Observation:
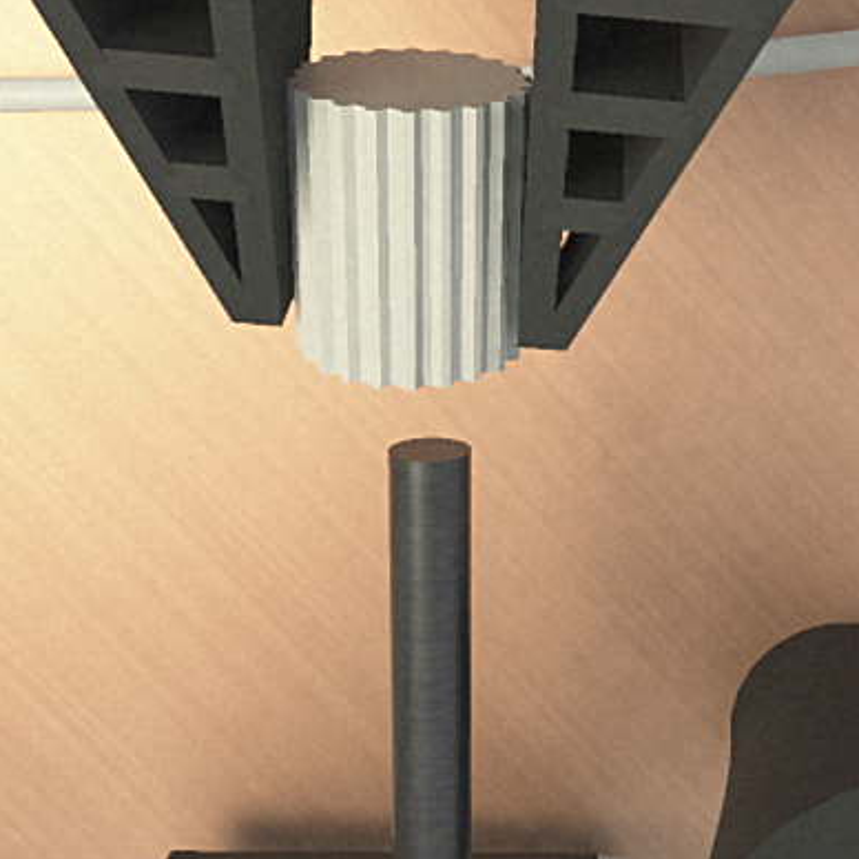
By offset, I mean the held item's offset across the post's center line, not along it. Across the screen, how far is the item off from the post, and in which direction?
1.3 mm to the left

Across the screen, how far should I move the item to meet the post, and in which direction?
1.3 mm to the right

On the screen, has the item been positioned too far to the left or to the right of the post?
It has been positioned too far to the left.

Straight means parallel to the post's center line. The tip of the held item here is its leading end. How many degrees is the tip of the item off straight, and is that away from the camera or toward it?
12°, away from the camera

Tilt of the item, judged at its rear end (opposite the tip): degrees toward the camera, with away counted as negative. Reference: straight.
12°

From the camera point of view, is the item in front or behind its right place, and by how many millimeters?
In front, 12.3 mm

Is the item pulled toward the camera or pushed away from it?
pulled

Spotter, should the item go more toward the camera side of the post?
No
